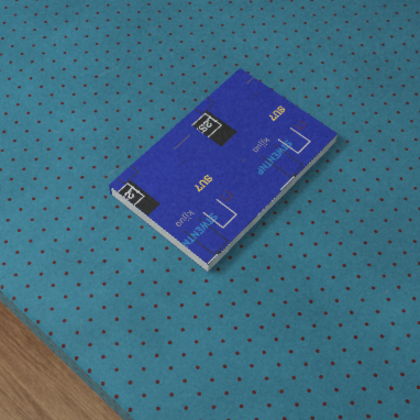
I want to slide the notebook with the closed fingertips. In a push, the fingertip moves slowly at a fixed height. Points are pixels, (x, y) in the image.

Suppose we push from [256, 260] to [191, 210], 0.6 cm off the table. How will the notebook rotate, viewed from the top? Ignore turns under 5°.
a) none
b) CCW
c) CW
c
